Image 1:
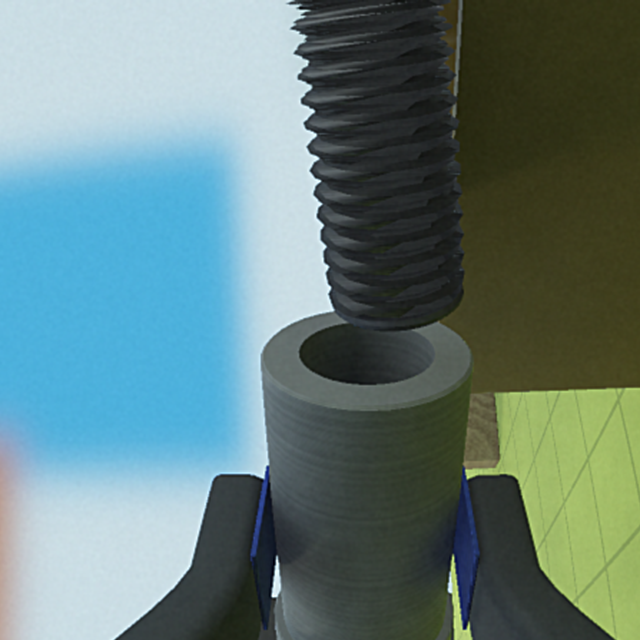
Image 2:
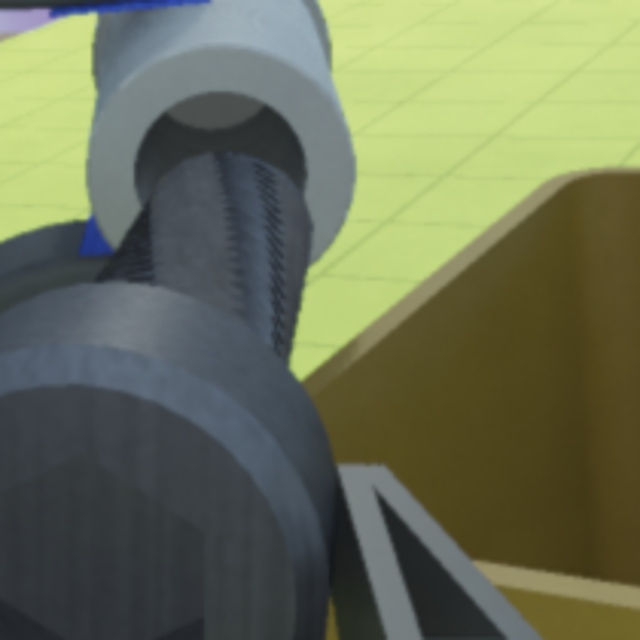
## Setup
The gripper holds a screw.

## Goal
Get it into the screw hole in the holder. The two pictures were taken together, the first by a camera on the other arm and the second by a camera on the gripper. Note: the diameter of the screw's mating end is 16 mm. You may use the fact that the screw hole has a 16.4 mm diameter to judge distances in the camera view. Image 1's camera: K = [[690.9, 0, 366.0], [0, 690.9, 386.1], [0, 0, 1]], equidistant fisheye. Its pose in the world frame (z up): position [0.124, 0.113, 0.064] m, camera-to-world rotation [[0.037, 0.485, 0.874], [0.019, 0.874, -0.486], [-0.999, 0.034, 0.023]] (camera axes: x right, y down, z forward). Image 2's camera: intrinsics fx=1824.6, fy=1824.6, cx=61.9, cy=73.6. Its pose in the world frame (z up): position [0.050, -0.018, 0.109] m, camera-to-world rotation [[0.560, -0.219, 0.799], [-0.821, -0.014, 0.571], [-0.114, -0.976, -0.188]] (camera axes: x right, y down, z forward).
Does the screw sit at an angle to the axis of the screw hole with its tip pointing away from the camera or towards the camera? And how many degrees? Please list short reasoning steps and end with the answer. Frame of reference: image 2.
Tip at [227, 233]
50 mm back along its center line: [153, 412]
If it were straight, that would be at [248, 486]
The difference has a component of 75.6 px towards the camera
At about 14.17 px/mm, that's 75.6 / 14.17 = 5.3 mm
Its tail end leans asin(5.3 / 50) = 6° that way, so its tip points away from the camera
Answer: away, 6°
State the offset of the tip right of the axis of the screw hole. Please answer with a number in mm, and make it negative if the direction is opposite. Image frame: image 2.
+0.2
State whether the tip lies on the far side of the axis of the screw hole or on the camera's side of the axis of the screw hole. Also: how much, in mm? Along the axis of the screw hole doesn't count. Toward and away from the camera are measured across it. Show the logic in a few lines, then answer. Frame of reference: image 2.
Image 2: tip at [227, 233], screw hole at [220, 174]
Image 1: tip at [397, 297], screw hole at [367, 350]
Let g be the gap along the axis, d the offset away from image 2's camera, and s the offset to the right in image 2
s ≈ 0.2 mm
In image 2 it looks 5.4 mm out along the axis: 0.3 g + 0.95 d = 5.4
In image 1 it looks 6.2 mm out along the axis: 0.89 g - 0.01 d + 0.46 s = 6.2
Solving: g = 6.9 mm, d = 3.5 mm
Answer: far side, 3.5 mm
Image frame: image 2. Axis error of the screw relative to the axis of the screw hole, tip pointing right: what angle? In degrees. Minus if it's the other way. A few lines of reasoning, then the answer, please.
Tip at [227, 233]
50 mm back along its center line: [153, 412]
If it were straight, that would be at [248, 486]
The difference has a component of 88.0 px left
At about 15.41 px/mm, that's 88.0 / 15.41 = 5.7 mm
Its tail end leans asin(5.7 / 50) = 7° that way, so its tip points right
Answer: +7
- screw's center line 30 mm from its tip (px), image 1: [372, 37]
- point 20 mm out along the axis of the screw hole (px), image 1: [368, 187]
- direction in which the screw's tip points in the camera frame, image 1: [0.10, 0.80, 0.60]
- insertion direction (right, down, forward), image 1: [-0.01, 0.86, 0.51]
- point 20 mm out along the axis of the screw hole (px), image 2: [225, 245]
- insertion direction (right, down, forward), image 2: [0.06, -0.24, 0.97]
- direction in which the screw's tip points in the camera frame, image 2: [0.18, -0.15, 0.97]
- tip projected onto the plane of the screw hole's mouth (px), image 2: [225, 209]
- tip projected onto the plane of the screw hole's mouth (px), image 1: [395, 350]
